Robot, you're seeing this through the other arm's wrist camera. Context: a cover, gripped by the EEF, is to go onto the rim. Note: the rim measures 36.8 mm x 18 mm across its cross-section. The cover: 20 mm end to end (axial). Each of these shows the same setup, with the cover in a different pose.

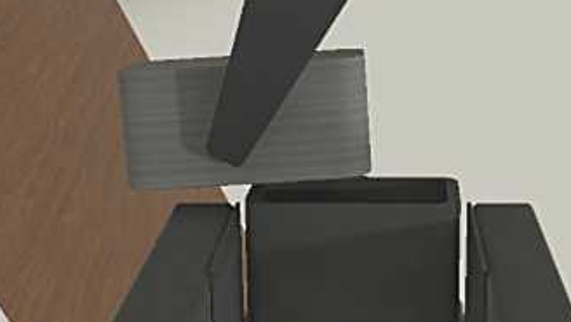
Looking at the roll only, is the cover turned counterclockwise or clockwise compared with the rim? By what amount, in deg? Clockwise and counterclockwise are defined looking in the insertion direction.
4 degrees counterclockwise
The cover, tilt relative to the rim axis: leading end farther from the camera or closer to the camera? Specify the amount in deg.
5 degrees closer
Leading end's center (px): [253, 172]

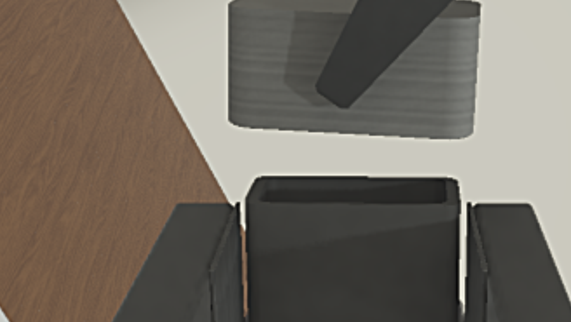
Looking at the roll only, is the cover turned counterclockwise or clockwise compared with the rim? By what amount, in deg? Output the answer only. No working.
4 degrees clockwise
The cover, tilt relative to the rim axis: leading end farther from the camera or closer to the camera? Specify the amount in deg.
1 degree farther
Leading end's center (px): [354, 117]

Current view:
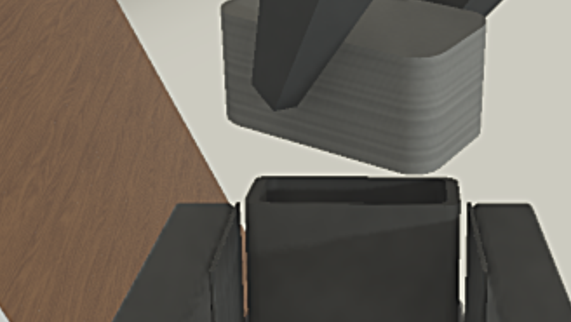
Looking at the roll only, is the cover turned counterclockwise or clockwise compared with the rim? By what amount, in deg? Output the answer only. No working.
30 degrees clockwise
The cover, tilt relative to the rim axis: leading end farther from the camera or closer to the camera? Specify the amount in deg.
13 degrees farther
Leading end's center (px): [352, 123]

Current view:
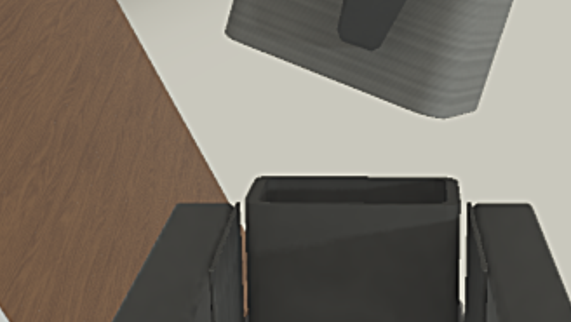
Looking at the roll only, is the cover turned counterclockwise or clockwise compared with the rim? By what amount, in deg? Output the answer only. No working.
22 degrees clockwise
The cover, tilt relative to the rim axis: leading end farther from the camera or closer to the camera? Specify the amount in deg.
1 degree farther
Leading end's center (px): [350, 72]

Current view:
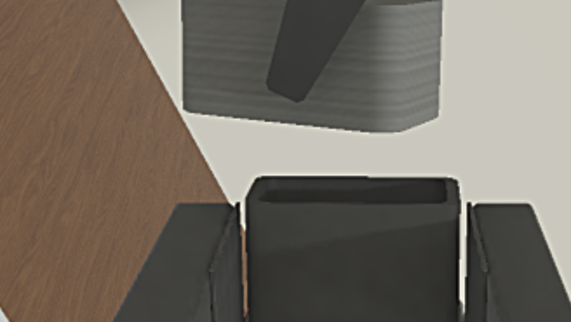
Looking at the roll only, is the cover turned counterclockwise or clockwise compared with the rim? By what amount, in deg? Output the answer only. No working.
23 degrees clockwise
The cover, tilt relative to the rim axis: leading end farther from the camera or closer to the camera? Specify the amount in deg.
3 degrees closer
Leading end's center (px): [310, 113]
